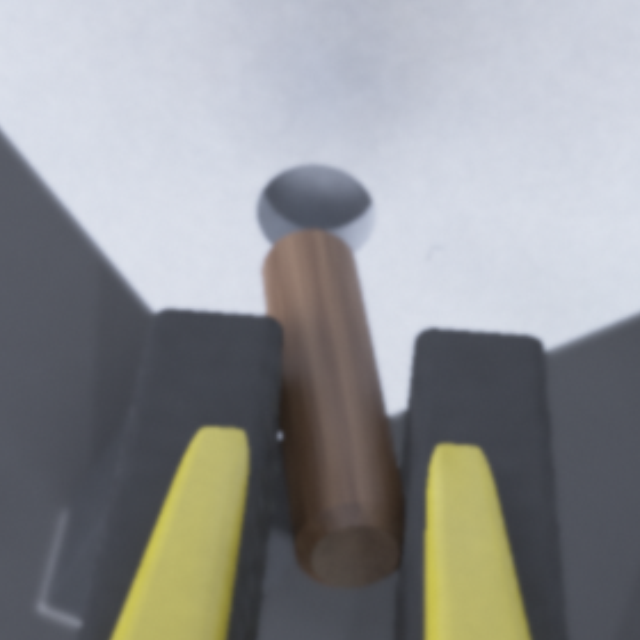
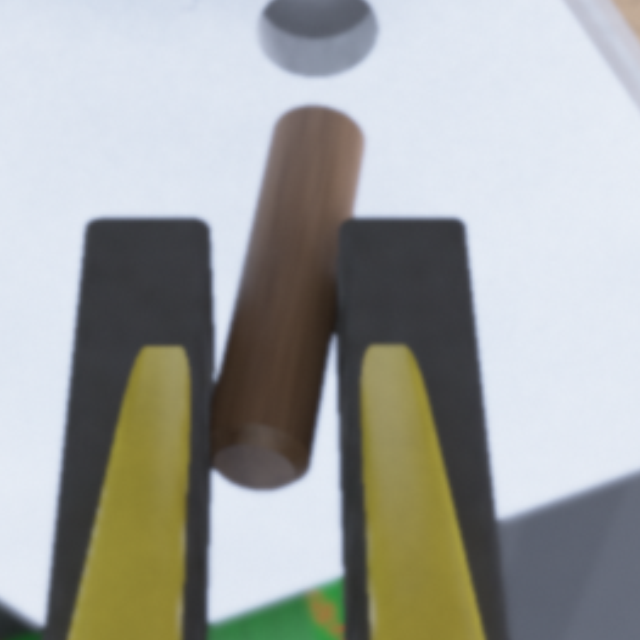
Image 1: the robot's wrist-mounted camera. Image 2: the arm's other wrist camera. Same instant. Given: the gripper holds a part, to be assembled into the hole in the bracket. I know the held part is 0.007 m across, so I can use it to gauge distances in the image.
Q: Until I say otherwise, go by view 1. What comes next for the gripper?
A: Swing the part's tail end 9° left and 2° away from the camera, pivoting on its leading end. Move the part 1.8 mm away from the camera. Then guide it straight in.
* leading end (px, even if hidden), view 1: (308, 262)
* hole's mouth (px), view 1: (315, 215)
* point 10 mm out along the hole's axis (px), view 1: (307, 292)
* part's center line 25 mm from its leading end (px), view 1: (346, 499)
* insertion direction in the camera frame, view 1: [0.04, -0.64, 0.77]
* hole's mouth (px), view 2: (317, 31)
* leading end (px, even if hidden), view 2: (320, 130)
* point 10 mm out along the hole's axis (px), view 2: (319, 122)
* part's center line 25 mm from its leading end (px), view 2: (266, 405)
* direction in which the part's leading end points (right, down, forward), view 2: [0.16, -0.77, 0.62]
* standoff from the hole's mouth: 8.9 mm
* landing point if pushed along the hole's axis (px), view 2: (318, 50)
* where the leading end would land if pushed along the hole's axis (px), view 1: (315, 195)
